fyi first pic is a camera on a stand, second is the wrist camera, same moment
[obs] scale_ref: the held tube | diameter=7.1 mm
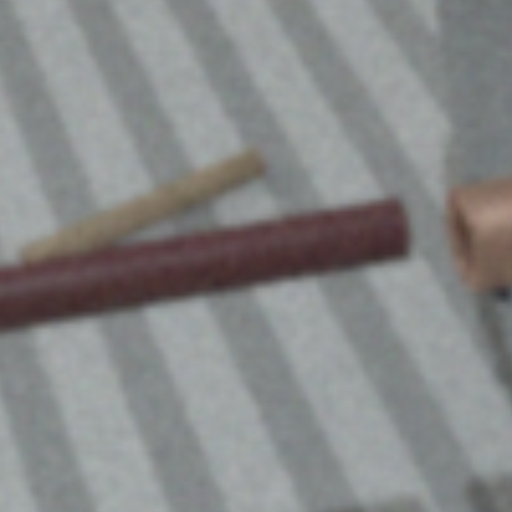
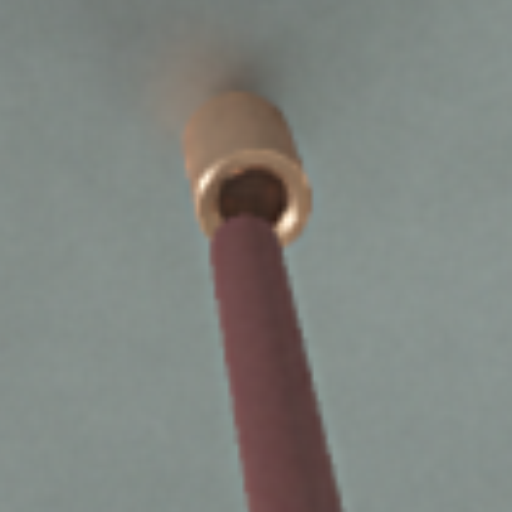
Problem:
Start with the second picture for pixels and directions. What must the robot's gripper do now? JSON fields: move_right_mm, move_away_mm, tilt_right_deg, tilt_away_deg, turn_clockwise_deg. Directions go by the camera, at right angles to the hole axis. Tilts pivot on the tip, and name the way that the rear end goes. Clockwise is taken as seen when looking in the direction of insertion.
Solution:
{"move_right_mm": 2.0, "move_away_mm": -1.5, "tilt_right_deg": 1, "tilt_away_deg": 1, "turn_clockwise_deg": 0}
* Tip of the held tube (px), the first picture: (402, 228)
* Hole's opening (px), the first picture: (460, 240)
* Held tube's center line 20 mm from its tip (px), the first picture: (225, 259)
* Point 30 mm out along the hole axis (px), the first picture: (195, 292)
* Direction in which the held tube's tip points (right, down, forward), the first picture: [0.97, -0.13, 0.23]
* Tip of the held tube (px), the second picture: (245, 248)
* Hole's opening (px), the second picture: (254, 205)
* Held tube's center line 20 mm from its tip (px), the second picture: (262, 338)
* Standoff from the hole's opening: 6.1 mm
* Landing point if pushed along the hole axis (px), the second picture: (238, 224)
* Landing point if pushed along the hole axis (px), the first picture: (454, 217)
